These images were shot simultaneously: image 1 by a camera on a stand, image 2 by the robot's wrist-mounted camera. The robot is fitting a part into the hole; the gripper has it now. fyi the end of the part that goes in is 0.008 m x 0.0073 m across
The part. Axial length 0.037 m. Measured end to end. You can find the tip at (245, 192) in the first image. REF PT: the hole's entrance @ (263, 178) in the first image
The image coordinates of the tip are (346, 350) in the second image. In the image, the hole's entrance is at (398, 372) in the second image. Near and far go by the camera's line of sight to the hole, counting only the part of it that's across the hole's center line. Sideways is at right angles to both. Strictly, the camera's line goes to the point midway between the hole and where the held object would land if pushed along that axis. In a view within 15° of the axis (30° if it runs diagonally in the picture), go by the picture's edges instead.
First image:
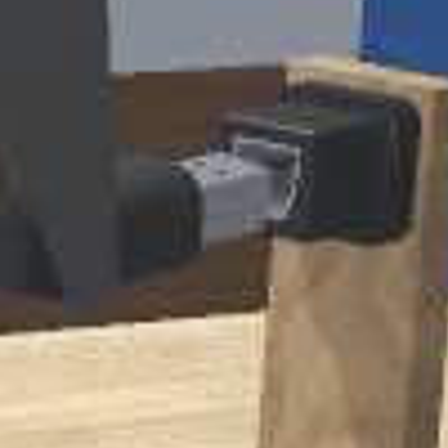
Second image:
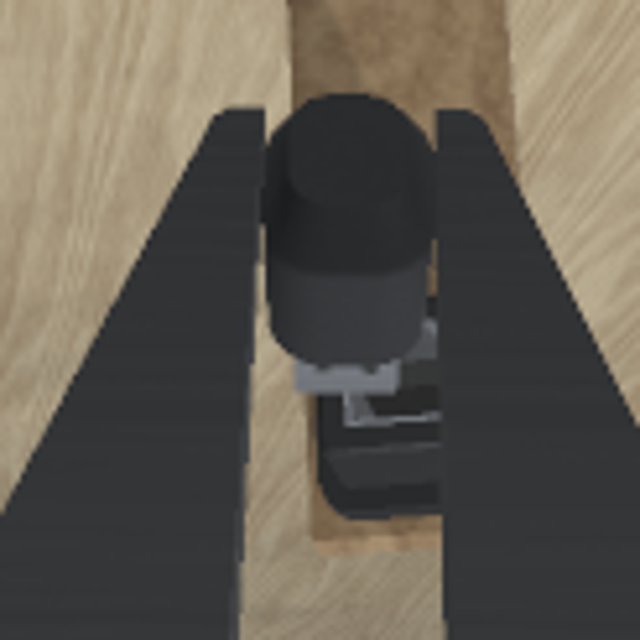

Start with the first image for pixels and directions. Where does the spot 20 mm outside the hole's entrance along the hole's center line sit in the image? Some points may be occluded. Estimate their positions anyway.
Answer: (155, 199)

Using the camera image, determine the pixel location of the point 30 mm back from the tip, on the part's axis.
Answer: (46, 242)

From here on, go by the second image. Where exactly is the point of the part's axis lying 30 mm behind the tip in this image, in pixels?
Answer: (348, 193)

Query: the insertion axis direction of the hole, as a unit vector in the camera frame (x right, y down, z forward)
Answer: [0.13, 0.34, 0.93]

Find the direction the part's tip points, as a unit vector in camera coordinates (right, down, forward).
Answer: [-0.01, 0.43, 0.90]

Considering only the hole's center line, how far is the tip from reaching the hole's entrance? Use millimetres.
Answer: 7.9 mm

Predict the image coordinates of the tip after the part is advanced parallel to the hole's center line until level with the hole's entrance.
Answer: (358, 375)

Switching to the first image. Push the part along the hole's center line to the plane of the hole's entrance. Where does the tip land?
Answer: (287, 183)

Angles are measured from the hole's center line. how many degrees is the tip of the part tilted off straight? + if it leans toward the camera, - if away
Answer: +9°

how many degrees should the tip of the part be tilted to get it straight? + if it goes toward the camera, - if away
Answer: -9°

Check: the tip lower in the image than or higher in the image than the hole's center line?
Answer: lower

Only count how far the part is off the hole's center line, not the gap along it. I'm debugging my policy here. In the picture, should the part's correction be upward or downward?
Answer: Upward

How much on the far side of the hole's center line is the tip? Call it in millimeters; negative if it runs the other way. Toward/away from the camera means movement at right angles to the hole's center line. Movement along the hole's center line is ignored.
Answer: -3.1
